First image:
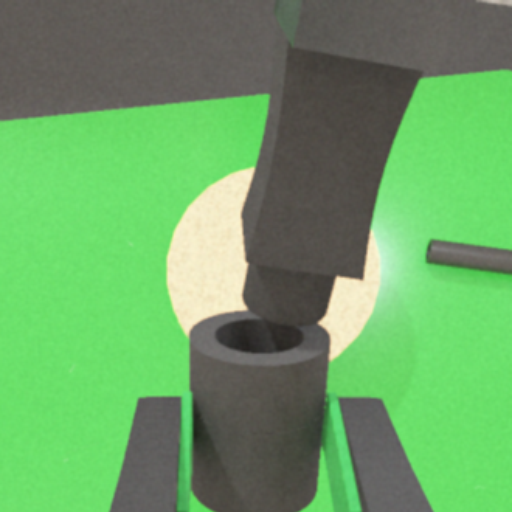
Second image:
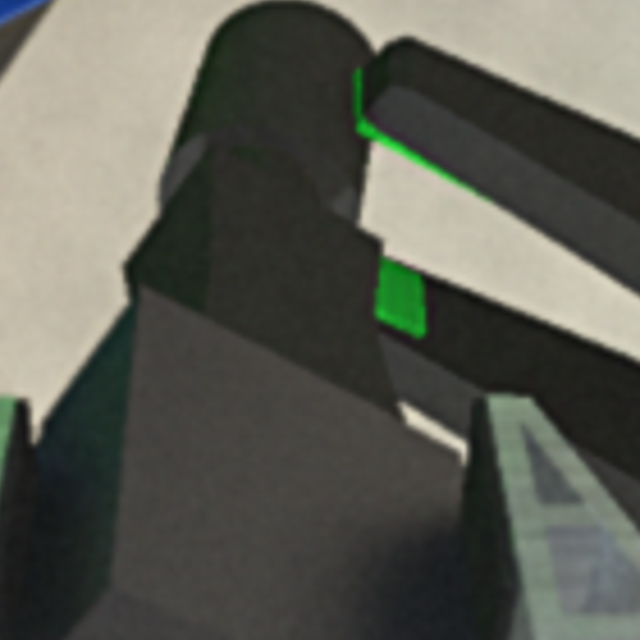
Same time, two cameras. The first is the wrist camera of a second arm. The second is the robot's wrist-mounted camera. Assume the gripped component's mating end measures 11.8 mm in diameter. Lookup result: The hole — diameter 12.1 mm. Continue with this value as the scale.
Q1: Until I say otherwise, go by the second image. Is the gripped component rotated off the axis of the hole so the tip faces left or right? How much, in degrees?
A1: 8° left
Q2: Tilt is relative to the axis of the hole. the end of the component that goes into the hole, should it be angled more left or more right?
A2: right
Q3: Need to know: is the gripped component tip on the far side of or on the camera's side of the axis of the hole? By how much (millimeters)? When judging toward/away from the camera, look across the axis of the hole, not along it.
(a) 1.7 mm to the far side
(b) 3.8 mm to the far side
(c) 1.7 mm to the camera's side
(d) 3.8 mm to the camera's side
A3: d
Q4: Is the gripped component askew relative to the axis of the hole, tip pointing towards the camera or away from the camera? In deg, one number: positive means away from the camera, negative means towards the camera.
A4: 6
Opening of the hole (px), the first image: (259, 335)
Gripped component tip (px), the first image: (283, 306)
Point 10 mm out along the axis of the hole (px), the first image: (262, 262)
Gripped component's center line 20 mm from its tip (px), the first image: (318, 156)
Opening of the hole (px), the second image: (257, 210)
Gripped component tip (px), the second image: (252, 198)
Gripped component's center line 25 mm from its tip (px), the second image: (252, 370)
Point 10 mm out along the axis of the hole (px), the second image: (240, 277)
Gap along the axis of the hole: 3.4 mm
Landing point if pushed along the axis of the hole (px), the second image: (258, 177)
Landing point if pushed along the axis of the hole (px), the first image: (282, 329)
